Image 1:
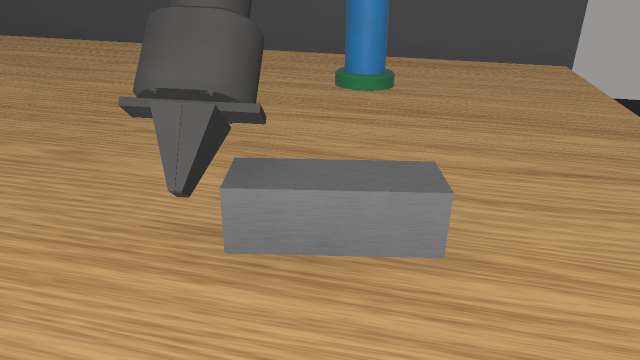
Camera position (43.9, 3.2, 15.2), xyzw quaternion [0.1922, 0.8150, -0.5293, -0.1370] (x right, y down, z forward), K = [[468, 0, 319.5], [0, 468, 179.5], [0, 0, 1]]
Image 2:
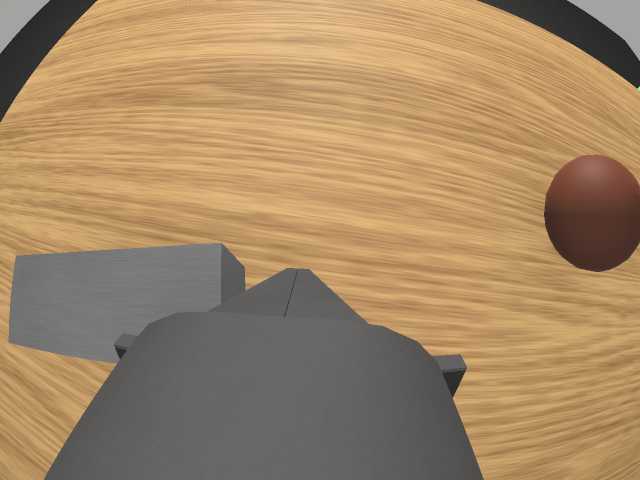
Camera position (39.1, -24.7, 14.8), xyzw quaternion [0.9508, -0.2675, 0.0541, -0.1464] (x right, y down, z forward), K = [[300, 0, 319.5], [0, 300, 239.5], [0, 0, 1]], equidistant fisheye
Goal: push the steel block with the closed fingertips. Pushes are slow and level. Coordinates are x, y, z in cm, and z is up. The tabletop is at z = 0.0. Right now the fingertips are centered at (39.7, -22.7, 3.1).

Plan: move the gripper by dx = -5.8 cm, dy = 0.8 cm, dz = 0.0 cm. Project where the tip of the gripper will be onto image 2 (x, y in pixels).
(168, 335)

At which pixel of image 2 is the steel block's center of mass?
(113, 309)

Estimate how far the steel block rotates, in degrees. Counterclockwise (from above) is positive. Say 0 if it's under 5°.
-20
